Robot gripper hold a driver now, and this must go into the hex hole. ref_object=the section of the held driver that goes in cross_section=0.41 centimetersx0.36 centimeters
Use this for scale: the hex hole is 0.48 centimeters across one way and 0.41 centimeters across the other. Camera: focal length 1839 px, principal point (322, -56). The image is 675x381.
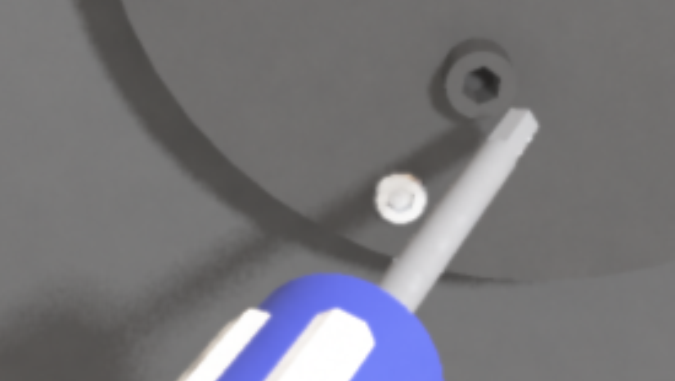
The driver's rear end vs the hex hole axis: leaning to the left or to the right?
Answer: left
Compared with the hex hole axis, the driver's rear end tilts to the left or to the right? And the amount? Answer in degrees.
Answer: 21 degrees left
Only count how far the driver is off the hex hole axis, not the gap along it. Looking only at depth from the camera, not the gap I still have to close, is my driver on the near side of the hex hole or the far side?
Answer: It's on the far side.
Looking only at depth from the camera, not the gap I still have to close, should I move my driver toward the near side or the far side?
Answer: Toward the near side.
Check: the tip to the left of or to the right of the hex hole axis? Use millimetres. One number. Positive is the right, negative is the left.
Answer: +3
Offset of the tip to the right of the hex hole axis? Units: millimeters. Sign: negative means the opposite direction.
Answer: +3
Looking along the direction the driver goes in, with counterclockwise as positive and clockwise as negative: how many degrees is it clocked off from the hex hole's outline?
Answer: -19°
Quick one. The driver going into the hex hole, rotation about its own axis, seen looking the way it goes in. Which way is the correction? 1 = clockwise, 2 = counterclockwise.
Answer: 2
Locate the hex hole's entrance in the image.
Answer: (481, 85)
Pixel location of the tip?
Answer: (520, 123)
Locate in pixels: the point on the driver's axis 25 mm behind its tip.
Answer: (456, 213)
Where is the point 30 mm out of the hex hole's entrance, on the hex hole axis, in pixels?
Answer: (513, 185)
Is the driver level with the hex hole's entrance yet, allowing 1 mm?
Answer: no
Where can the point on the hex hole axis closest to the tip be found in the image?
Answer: (489, 109)
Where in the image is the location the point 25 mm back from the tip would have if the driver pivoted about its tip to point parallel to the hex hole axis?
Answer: (553, 213)
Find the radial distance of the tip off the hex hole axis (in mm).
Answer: 4
